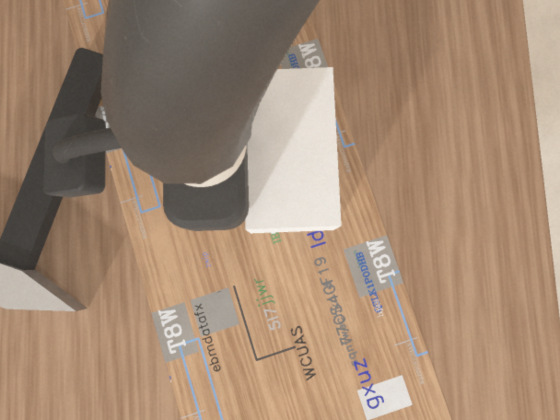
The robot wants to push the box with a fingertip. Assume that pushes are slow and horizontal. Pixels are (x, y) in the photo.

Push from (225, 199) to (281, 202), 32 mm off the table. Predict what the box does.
It slides, and turns counterclockwise by about 20° (seen from above).
